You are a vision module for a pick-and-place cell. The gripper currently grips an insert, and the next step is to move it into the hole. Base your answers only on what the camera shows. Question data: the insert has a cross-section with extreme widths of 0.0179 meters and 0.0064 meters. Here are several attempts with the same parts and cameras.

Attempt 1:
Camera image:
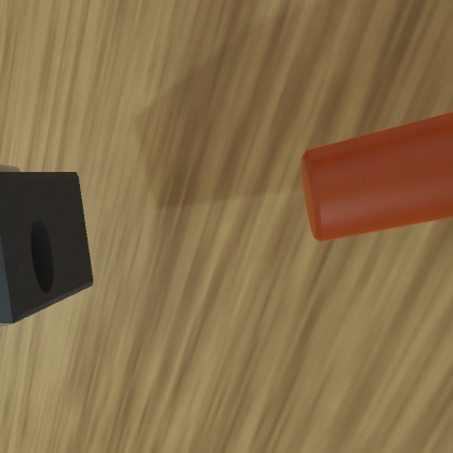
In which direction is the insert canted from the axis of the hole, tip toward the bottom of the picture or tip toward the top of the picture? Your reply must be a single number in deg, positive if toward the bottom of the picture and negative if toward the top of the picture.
8
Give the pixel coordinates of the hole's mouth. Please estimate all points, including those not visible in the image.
(42, 255)
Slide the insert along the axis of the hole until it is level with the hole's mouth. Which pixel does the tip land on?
(37, 229)

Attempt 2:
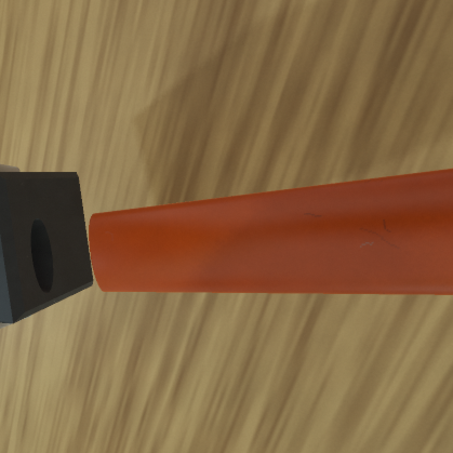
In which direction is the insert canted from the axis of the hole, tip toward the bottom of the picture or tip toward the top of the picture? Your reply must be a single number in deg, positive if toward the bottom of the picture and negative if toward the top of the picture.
0
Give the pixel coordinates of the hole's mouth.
(42, 255)
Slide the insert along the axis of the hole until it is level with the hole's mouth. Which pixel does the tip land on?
(42, 255)

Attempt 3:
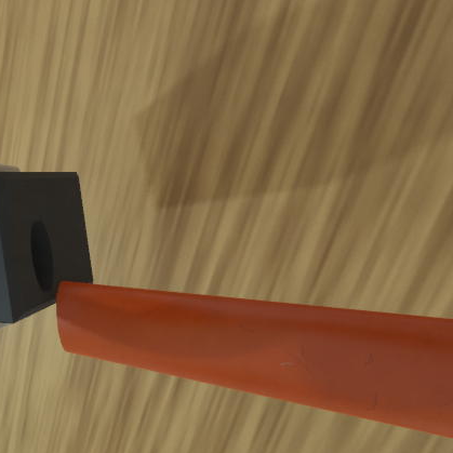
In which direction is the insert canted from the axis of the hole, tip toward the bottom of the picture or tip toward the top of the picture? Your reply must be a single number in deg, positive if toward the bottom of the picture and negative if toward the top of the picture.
-5
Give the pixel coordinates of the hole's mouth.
(42, 255)
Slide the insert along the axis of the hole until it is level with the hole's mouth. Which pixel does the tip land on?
(52, 315)

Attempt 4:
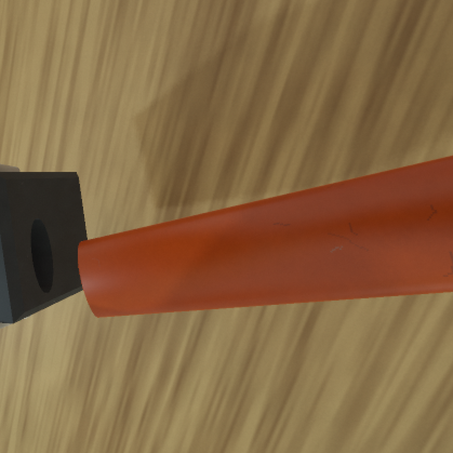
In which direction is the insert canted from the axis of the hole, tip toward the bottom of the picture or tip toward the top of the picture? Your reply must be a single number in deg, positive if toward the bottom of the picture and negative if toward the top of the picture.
6
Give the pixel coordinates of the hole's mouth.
(42, 255)
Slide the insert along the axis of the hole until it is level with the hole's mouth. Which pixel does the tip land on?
(45, 280)

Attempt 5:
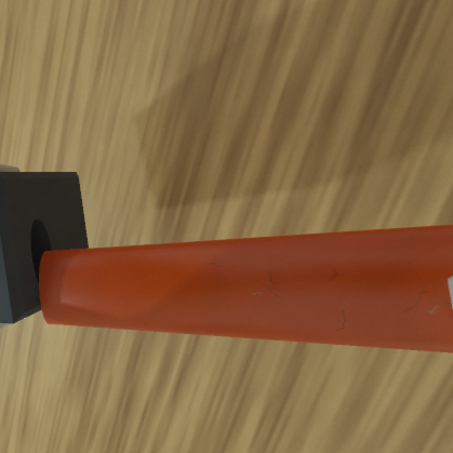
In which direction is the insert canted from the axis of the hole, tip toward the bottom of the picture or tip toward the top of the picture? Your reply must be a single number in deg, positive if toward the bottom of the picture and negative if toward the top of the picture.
0
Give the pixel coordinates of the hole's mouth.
(42, 255)
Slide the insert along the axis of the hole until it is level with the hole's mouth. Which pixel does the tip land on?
(45, 287)

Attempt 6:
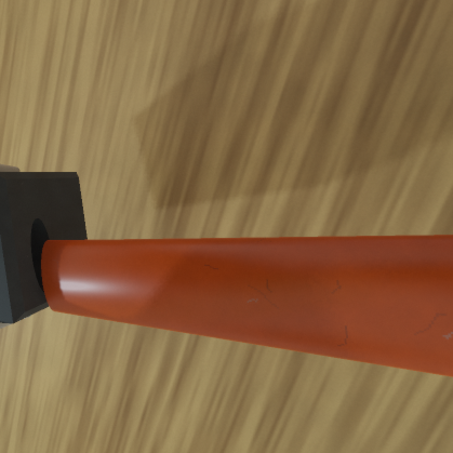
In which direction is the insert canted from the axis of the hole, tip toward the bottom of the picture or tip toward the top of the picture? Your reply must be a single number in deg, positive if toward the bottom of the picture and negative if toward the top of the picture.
-3
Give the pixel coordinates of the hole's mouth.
(42, 255)
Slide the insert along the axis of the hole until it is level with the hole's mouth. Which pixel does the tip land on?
(45, 275)

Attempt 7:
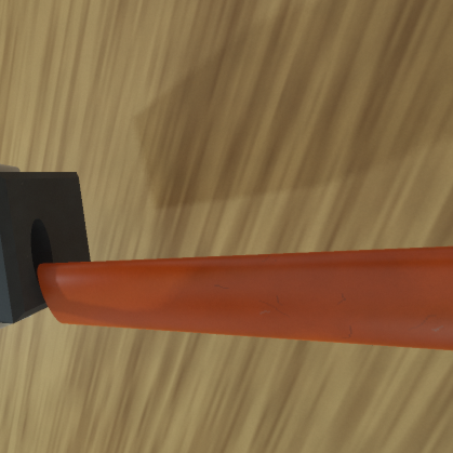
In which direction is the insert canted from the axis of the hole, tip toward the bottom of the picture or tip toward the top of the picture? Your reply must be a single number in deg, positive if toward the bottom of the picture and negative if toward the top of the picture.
0
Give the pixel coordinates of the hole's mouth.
(42, 255)
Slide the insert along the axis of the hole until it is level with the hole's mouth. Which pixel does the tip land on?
(48, 294)

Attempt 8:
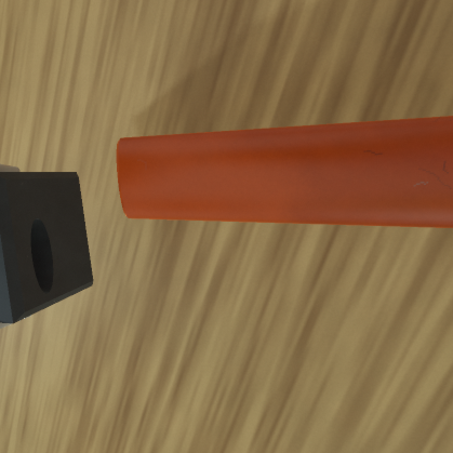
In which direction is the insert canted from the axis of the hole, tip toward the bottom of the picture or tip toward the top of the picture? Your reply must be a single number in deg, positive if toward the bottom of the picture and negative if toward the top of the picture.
-8
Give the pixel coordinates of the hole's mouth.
(42, 255)
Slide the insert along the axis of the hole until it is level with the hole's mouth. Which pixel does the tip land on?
(35, 194)
